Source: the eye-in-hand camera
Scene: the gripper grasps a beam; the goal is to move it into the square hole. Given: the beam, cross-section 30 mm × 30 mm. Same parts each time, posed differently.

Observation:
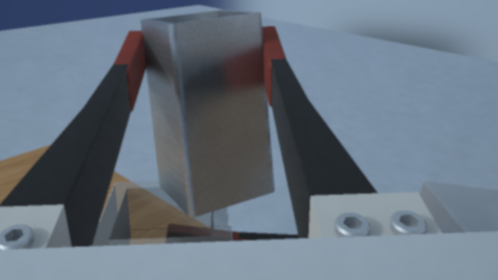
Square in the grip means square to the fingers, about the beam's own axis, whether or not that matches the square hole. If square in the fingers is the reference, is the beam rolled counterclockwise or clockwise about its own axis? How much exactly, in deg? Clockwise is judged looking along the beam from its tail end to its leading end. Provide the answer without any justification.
25.5° counterclockwise
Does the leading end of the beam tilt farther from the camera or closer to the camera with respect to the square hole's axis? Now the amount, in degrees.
5.0° closer
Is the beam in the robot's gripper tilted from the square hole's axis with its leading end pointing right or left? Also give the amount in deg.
2.9° right
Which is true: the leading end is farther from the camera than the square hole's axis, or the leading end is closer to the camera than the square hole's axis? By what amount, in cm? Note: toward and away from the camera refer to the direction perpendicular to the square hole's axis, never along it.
0.02 cm farther
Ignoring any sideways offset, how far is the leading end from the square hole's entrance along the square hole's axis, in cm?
0.68 cm

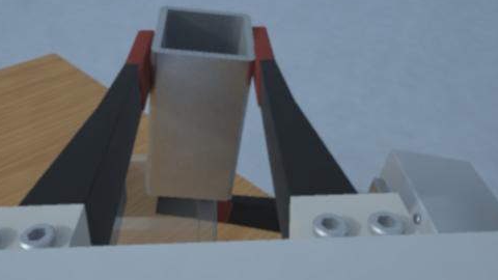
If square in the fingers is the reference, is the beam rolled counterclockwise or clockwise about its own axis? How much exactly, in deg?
0.6° clockwise
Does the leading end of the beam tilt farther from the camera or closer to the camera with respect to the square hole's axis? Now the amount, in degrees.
6.0° farther
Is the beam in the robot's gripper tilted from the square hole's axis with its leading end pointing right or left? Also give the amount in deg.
4.5° left
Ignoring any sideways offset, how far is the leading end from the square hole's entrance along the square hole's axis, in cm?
0.99 cm

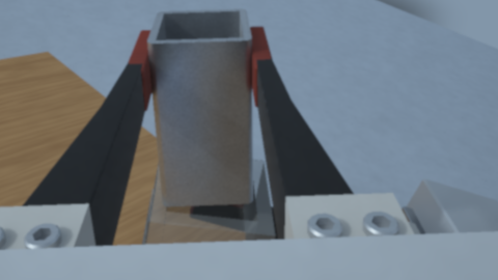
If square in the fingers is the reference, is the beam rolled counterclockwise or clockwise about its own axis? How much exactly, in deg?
0.0°
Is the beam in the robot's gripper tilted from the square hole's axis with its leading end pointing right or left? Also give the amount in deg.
10.6° right
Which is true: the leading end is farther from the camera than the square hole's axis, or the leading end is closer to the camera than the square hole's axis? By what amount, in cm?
0.15 cm closer
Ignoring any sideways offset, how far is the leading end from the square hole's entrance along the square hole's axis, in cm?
0.50 cm
